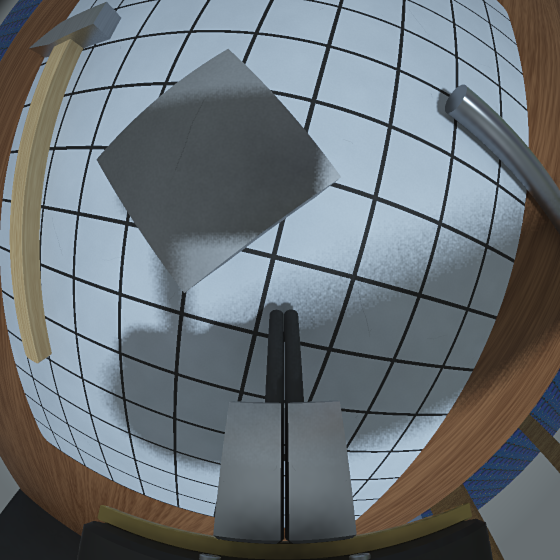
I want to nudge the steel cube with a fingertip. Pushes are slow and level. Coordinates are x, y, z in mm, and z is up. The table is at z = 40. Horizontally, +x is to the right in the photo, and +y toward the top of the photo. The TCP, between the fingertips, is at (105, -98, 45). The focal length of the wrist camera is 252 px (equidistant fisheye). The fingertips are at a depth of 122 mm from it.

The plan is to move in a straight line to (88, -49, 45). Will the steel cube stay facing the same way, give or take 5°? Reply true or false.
true

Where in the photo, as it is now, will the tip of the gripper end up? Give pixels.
(246, 217)

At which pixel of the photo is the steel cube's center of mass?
(222, 175)

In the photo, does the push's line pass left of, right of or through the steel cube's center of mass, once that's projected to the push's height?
Through it

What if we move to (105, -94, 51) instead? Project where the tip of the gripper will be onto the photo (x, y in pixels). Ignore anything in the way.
(283, 315)
